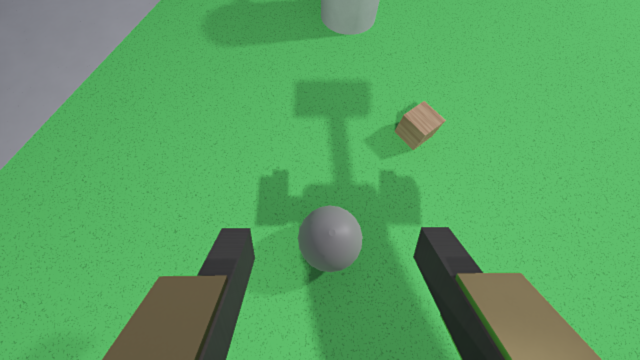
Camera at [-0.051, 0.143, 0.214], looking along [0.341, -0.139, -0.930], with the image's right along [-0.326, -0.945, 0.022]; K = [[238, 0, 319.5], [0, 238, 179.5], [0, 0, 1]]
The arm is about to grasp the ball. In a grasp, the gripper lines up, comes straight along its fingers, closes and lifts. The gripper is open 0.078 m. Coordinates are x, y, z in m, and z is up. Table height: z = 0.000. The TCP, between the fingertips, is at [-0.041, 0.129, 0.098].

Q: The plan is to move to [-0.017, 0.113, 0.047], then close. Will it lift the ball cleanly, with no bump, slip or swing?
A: No.

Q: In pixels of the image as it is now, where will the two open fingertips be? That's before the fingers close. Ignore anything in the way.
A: [285, 211] and [392, 210]

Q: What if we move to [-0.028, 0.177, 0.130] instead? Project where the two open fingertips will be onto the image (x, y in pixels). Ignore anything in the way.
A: [83, 240] and [312, 239]

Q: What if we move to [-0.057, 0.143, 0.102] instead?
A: [227, 289] and [408, 287]
